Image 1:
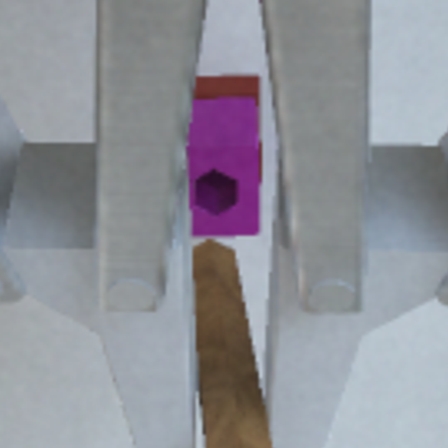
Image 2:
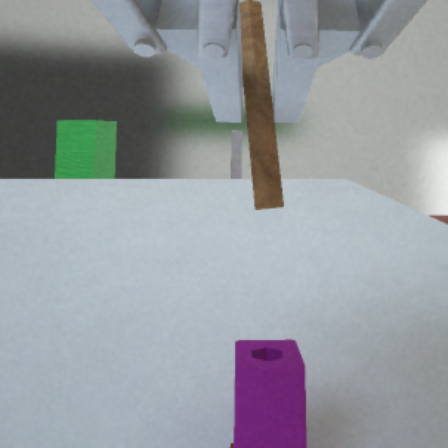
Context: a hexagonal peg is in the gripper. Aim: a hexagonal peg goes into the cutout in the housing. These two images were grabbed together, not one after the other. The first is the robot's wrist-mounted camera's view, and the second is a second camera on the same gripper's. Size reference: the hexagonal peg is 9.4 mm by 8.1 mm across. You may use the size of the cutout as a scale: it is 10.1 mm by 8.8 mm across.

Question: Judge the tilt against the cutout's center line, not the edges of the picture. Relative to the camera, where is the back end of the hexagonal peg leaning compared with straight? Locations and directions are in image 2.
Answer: Away from the camera
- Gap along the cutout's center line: 38.6 mm
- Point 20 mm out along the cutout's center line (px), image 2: [267, 274]
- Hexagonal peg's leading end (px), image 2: [269, 208]
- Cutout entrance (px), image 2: [267, 352]
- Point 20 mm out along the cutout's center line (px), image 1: [213, 241]
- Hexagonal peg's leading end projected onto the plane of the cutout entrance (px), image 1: [213, 165]
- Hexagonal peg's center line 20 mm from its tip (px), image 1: [221, 337]
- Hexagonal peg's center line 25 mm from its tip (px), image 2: [260, 122]
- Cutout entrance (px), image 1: [215, 193]
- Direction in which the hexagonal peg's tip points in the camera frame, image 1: [-0.10, -0.66, 0.74]
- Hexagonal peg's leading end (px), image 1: [209, 262]

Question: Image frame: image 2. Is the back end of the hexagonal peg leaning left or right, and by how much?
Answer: Left, 6°
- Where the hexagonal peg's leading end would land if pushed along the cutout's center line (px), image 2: [269, 361]
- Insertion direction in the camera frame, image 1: [0.00, -0.62, 0.79]

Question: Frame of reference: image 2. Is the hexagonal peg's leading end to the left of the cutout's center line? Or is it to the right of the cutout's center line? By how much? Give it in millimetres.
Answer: 0.5 mm right

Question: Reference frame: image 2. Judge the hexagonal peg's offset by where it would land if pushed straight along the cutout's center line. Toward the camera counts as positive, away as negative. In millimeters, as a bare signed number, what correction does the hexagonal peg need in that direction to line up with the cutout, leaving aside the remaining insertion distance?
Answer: -5.9

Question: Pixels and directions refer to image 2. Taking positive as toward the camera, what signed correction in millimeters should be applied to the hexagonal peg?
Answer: -5.9 mm
